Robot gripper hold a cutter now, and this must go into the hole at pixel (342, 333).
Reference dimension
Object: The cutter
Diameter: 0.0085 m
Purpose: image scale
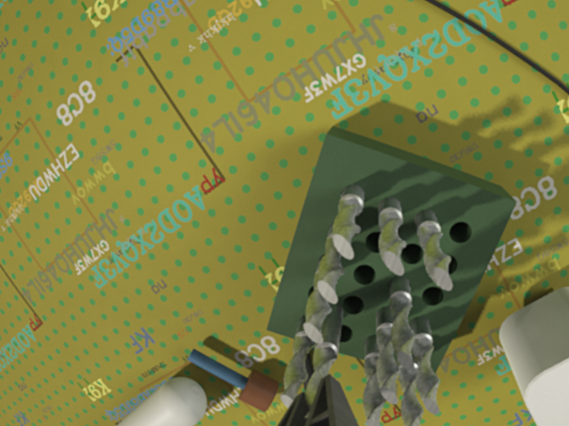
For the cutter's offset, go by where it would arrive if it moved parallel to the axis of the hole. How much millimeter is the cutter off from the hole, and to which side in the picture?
5.2 mm to the left
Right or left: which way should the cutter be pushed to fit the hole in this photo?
It should be pushed to the right.
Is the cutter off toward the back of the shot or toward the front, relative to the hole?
Toward the front
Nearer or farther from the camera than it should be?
nearer
